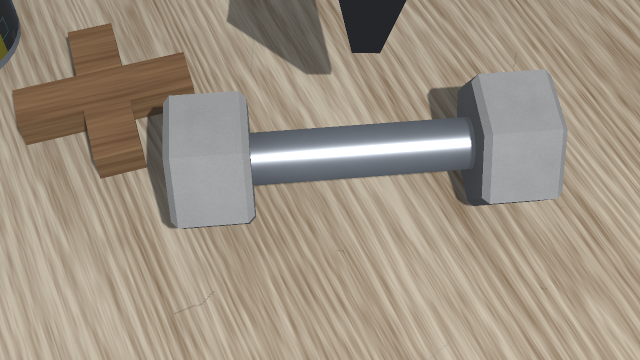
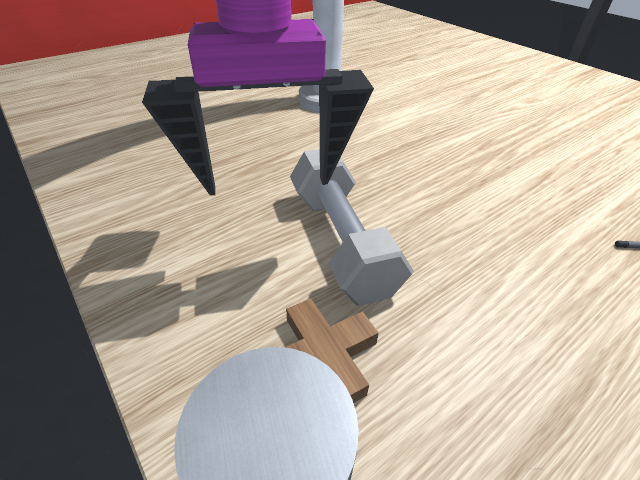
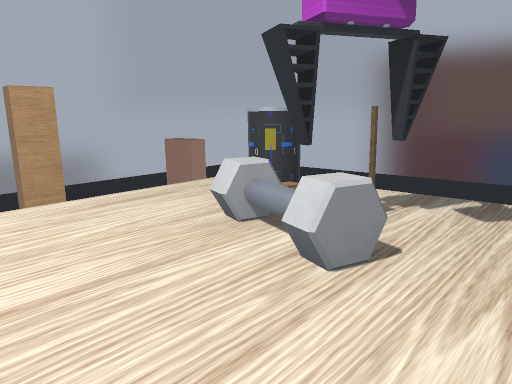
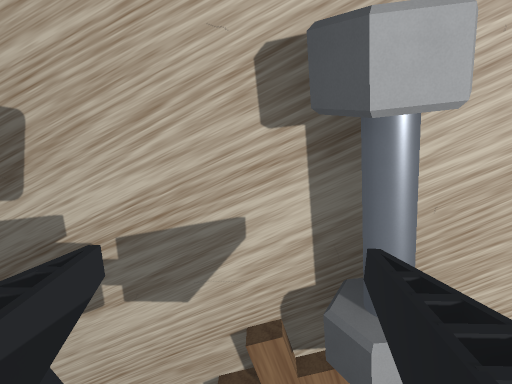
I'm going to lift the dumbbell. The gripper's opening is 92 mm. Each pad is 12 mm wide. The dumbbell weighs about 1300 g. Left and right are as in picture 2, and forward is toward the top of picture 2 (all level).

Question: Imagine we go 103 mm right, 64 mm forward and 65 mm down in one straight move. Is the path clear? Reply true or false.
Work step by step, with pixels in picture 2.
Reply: Path of the gripper's tip: (269, 185) to (372, 202)
Height above the table: 74 mm to 9 mm
After 117 mm, a finger hits the dumbbell at (314, 170).
Answer: false
